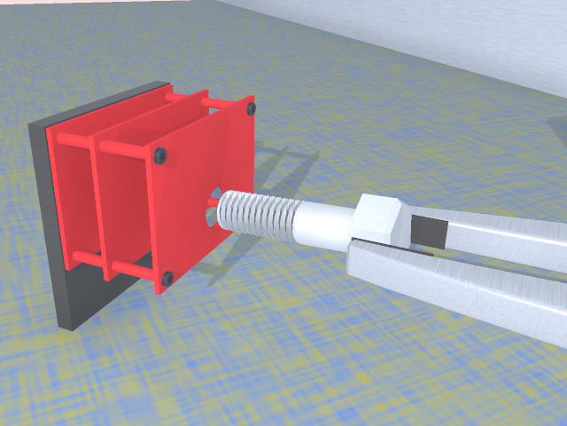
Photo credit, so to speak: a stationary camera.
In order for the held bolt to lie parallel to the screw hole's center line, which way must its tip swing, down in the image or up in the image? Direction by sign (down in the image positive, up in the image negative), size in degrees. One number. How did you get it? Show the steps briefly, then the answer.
Tip at (227, 209)
50 mm back along its center line: (320, 225)
If it were straight, that would be at (324, 229)
The difference has a component of 3.5 px up in the image
At about 2.22 px/mm, that's 3.5 / 2.22 = 1.6 mm
Its back end leans asin(1.6 / 50) = 2° that way, so its tip points down in the image
Answer: -2
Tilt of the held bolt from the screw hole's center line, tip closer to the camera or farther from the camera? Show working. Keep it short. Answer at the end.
Tip at (227, 209)
50 mm back along its center line: (320, 225)
If it were straight, that would be at (324, 229)
The difference has a component of 3.8 px closer to the camera
At about 0.64 px/mm, that's 3.8 / 0.64 = 5.9 mm
Its back end leans asin(5.9 / 50) = 7° that way, so its tip points farther from the camera
Answer: farther
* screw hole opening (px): (216, 207)
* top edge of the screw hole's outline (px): (220, 186)
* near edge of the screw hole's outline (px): (206, 205)
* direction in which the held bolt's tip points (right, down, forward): [-0.88, -0.14, 0.46]
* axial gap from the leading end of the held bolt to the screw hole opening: 6.0 mm
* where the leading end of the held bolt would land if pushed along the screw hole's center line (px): (216, 207)
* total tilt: 7°
